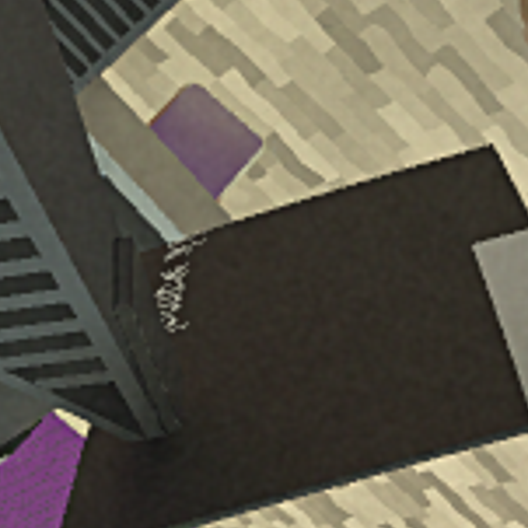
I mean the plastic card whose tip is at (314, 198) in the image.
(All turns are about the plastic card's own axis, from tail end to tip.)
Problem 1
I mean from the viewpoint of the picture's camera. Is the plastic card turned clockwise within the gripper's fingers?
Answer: No
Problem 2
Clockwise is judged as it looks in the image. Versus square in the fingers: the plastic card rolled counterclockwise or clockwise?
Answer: Counterclockwise
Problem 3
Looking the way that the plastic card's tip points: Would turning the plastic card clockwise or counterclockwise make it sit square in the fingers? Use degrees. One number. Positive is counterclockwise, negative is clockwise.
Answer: -12
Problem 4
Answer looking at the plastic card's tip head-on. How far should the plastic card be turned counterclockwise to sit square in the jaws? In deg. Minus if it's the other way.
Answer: 12
